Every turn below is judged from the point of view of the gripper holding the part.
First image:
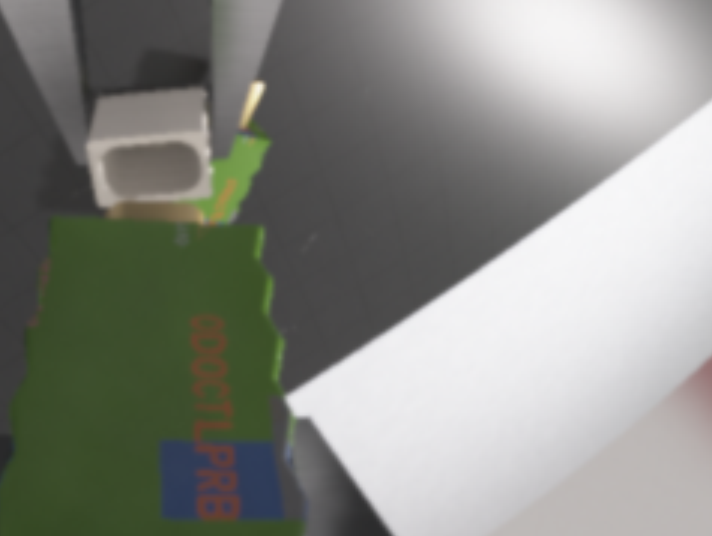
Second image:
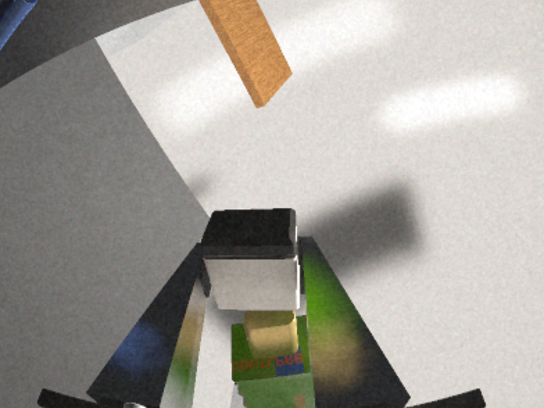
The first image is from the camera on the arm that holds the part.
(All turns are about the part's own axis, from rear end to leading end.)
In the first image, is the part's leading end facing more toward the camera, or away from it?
away
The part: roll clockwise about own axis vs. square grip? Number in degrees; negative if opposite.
9
